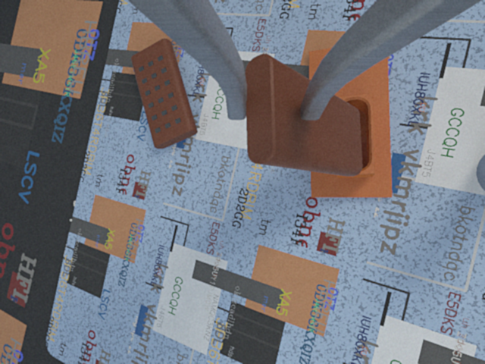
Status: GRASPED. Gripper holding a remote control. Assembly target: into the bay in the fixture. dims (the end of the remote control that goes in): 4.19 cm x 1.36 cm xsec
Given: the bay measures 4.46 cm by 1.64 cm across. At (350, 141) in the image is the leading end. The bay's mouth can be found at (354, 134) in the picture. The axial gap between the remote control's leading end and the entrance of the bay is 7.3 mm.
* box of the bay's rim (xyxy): [340, 98, 369, 169]
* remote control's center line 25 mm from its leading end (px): (332, 135)
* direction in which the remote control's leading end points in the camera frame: [0.66, 0.04, 0.75]
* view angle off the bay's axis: 12°
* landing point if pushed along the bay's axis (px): (349, 143)

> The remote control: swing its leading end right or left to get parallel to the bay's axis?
left

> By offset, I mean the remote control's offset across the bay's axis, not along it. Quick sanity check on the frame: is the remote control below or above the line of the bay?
Below

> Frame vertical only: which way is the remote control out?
Toward the bottom

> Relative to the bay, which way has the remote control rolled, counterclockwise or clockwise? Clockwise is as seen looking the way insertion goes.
counterclockwise

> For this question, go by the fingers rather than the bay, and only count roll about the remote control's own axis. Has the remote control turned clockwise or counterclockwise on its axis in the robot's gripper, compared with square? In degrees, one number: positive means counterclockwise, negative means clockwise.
2

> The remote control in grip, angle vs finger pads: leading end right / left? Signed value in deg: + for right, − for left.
41
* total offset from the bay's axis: 6.7 mm
